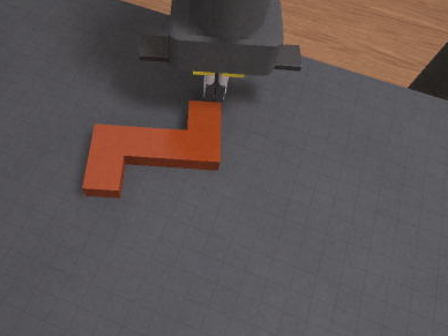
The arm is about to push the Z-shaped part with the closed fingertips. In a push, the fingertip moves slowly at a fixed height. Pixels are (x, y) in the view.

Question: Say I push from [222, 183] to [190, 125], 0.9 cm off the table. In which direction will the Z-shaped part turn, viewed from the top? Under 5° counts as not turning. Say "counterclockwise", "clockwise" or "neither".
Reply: counterclockwise

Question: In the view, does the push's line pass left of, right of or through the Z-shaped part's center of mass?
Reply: Right of it

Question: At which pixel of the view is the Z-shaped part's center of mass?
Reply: [156, 147]

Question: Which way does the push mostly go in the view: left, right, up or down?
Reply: up
